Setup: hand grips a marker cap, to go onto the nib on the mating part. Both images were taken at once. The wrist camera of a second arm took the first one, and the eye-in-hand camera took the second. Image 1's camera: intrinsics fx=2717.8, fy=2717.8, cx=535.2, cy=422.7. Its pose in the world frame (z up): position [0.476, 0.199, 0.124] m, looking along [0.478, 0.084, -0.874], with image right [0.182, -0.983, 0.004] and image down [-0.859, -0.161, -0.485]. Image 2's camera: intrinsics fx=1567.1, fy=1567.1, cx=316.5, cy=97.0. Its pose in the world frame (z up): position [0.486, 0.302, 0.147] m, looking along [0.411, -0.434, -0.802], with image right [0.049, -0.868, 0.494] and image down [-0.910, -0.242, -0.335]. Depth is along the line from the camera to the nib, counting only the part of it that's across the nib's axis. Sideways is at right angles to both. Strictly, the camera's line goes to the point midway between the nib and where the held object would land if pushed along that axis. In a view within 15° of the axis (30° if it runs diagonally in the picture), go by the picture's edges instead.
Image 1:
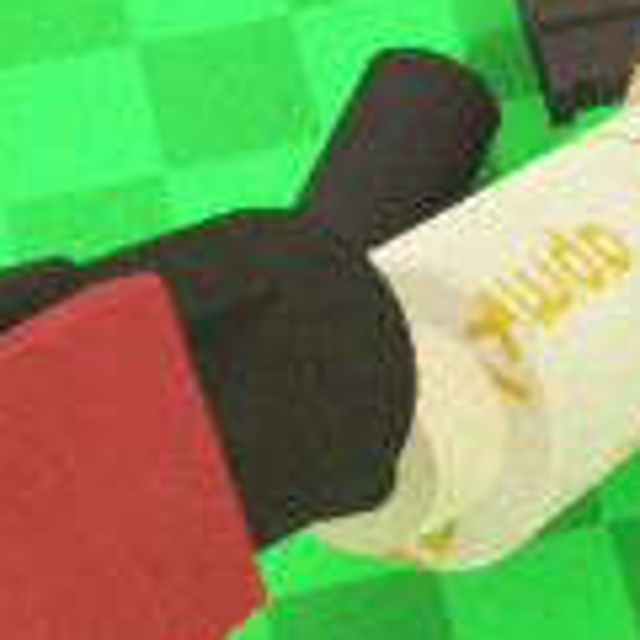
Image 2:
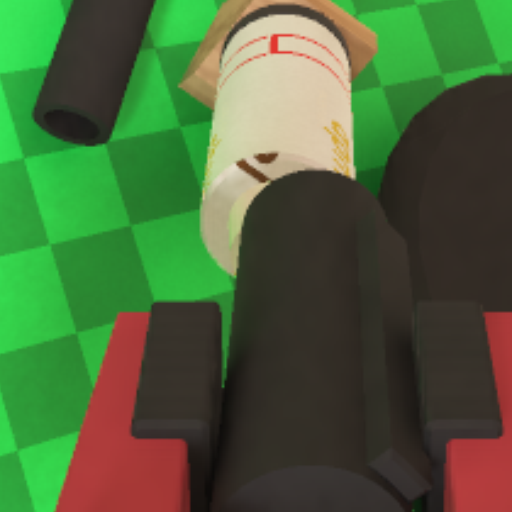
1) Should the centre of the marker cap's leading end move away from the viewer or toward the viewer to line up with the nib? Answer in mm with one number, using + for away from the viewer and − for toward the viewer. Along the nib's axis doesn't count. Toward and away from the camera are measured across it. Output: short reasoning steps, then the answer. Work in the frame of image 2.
Image 2: leading end at (315, 235), nib at (275, 278)
Image 1: leading end at (281, 359), nib at (306, 492)
Let g be the gap along the axis, d the offset away from image 2's camera, and s the offset to the right in image 2
s ≈ 4.4 mm
In image 2 it looks -4.9 mm out along the axis: 0.52 g + 0.85 d - 0.02 s = -4.9
In image 1 it looks -6.4 mm across the axis (down is positive): 0.92 d + 0.39 s = -6.4
Solving: g = 5.2 mm, d = -8.8 mm
=> 8.8

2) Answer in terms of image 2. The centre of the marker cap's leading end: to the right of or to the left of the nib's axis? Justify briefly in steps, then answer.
Leading end at (315, 235), nib at (275, 278)
Gap along the axis ≈ 5.2 mm
Pushed straight on, it lands at (315, 212)
Its miss has a component of 38.2 px to the right
Scale that way ≈ 8.71 px/mm
Offset = 38.2 / 8.71 = 4.4 mm
=> Right

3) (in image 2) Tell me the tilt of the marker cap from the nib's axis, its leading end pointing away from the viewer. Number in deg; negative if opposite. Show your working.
If it were straight, the marker cap would be seen about 30° from end-on
It's seen about 26° from end-on
Its back end leans 30 - 26 = 4° toward the viewer, so its leading end points away from the viewer
=> 4
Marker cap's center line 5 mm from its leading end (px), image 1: (229, 383)
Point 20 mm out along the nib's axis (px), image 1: (103, 632)
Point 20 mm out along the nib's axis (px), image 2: (270, 378)
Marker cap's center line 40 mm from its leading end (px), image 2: (313, 441)
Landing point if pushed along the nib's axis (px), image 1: (331, 330)
